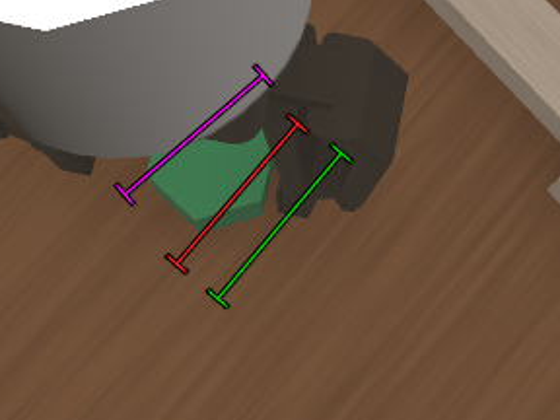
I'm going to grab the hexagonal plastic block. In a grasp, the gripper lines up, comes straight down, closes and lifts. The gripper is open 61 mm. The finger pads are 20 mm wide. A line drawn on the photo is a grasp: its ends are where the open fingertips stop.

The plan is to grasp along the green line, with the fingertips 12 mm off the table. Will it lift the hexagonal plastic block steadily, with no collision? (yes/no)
no
